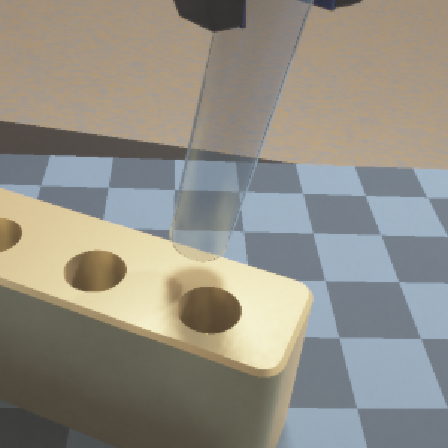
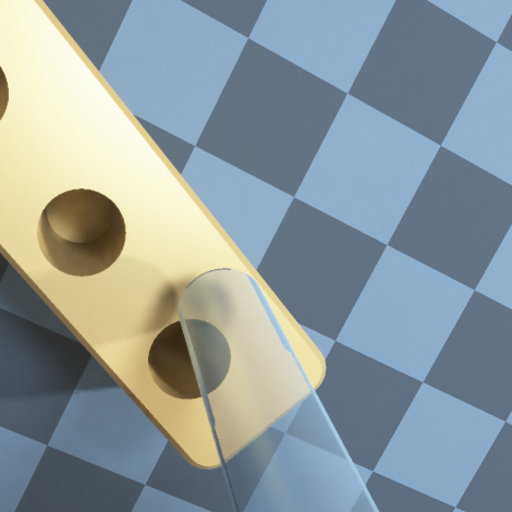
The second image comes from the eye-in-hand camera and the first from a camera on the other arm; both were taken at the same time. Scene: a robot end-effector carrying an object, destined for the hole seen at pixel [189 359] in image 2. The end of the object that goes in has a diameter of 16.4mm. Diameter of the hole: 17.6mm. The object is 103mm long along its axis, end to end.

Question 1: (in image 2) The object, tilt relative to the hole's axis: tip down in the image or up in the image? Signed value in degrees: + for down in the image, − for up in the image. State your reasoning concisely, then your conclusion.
Tip at [220, 304]
50 mm back along its center line: [295, 492]
If it were straight, that would be at [301, 400]
The difference has a component of 98.2 px down in the image
At about 7.52 px/mm, that's 98.2 / 7.52 = 13.1 mm
Its rear end leans asin(13.1 / 50) = 15° that way, so its tip points up in the image
Answer: -15
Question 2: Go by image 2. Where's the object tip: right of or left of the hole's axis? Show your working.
Tip at [220, 304], hole at [189, 359]
Gap along the axis ≈ 11.9 mm
Pushed straight in, it lands at [208, 291]
Its miss has a component of 18.1 px right
Scale that way ≈ 4.75 px/mm
Offset = 18.1 / 4.75 = 3.8 mm
Answer: Right
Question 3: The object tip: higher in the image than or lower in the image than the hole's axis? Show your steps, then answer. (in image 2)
Tip at [220, 304], hole at [189, 359]
Gap along the axis ≈ 11.9 mm
Pushed straight in, it lands at [208, 291]
Its miss has a component of 67.9 px up in the image
Scale that way ≈ 4.66 px/mm
Offset = 67.9 / 4.66 = 14.6 mm
Answer: Higher
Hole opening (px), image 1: [209, 309]
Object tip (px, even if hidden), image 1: [198, 239]
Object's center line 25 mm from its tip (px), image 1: [216, 176]
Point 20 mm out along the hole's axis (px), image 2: [207, 393]
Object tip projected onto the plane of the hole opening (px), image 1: [196, 271]
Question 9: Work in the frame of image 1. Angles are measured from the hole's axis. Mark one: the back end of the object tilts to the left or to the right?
right
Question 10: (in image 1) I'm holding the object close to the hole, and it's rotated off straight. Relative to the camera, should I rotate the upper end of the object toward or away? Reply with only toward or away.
away
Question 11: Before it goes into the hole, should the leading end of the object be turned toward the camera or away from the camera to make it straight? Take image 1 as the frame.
toward
